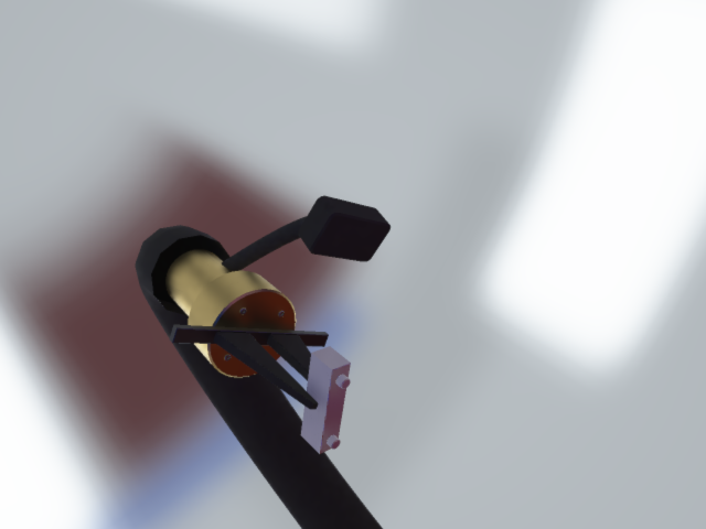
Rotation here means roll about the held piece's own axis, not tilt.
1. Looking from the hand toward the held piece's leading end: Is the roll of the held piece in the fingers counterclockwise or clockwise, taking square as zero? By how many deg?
Clockwise, 17.0 degrees
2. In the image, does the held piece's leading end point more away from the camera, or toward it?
Toward
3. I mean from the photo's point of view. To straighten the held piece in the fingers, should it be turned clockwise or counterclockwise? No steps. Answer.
Clockwise
